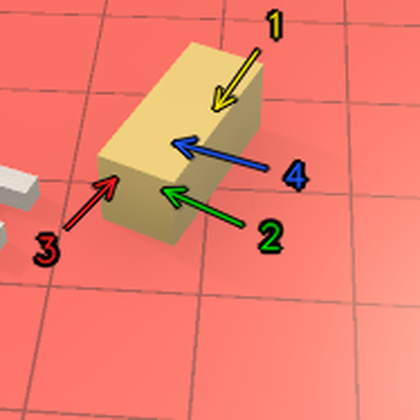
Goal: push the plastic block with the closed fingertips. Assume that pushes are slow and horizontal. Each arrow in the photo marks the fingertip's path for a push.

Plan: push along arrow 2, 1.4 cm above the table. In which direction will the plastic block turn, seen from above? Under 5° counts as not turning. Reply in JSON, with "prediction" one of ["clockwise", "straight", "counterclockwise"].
{"prediction": "clockwise"}
